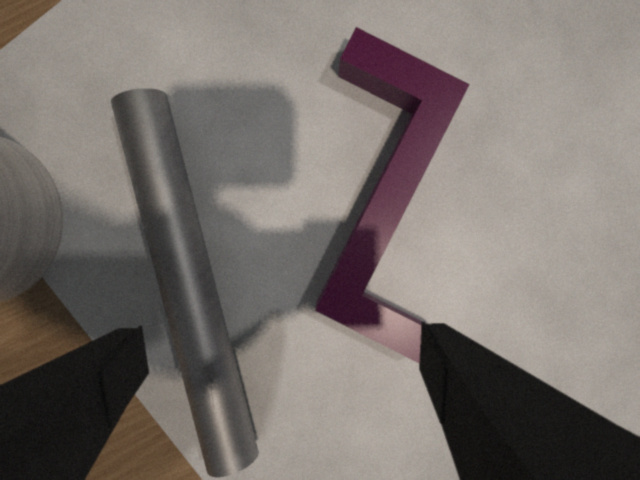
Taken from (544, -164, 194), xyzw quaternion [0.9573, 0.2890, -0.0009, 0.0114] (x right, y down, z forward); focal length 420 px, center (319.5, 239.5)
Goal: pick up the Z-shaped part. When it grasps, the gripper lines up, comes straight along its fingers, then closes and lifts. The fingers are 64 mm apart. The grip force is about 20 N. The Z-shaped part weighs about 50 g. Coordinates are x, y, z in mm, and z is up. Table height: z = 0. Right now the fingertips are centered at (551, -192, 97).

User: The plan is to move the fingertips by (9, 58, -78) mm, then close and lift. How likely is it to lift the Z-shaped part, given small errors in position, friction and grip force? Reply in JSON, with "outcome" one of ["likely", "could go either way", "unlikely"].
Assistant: {"outcome": "could go either way"}

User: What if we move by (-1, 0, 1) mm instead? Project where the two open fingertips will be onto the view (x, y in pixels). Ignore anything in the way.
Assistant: (140, 347) and (416, 343)

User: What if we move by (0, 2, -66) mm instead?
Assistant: (219, 298) and (383, 295)
